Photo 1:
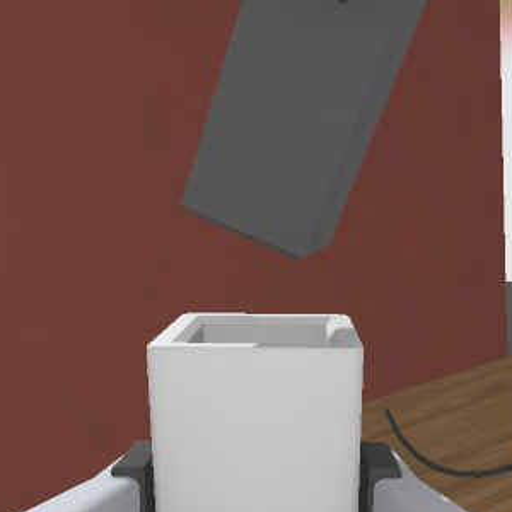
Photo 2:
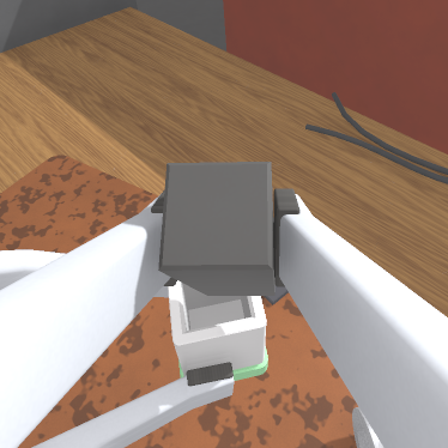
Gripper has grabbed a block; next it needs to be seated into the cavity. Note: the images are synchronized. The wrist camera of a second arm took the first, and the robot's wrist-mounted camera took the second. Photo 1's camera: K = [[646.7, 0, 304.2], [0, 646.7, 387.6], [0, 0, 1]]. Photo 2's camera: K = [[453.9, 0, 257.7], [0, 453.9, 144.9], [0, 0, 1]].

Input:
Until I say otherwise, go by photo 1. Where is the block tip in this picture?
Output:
[259, 230]
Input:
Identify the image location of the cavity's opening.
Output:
[260, 328]
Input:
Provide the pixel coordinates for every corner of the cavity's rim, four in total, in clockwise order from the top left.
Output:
[203, 316], [325, 317], [331, 342], [181, 340]
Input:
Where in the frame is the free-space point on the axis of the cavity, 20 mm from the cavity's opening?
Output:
[259, 205]
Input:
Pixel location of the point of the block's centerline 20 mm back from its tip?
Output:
[299, 117]
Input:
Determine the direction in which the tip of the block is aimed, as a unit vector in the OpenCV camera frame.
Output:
[-0.36, 0.86, 0.37]
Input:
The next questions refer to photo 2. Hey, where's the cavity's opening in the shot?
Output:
[213, 291]
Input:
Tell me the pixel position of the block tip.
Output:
[241, 261]
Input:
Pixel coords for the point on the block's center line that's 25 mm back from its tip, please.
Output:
[235, 249]
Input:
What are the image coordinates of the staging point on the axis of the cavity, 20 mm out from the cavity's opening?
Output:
[210, 263]
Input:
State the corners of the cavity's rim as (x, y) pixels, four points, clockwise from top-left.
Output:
[178, 269], [239, 258], [251, 315], [185, 329]
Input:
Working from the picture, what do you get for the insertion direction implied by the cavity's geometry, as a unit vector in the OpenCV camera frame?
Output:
[-0.01, 0.70, 0.72]
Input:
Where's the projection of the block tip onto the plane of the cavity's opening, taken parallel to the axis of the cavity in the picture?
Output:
[242, 283]
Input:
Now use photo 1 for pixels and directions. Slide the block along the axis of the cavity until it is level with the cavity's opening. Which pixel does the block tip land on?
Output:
[260, 317]
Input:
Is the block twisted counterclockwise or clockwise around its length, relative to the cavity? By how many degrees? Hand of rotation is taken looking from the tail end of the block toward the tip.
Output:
13 degrees clockwise
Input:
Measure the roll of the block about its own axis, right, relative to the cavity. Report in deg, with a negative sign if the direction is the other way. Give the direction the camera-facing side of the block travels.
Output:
-13
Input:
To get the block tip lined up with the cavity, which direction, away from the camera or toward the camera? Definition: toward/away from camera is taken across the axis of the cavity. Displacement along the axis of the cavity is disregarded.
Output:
Toward
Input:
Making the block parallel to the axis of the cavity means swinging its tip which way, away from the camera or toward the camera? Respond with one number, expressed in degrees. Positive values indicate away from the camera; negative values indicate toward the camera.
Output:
-9
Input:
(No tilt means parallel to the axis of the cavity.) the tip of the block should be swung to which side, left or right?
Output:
right
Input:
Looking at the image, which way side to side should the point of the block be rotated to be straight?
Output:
Right
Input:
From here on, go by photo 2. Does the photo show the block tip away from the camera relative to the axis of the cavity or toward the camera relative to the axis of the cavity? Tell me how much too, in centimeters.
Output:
0.2 cm away
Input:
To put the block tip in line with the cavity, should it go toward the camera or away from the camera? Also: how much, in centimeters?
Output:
0.2 cm toward
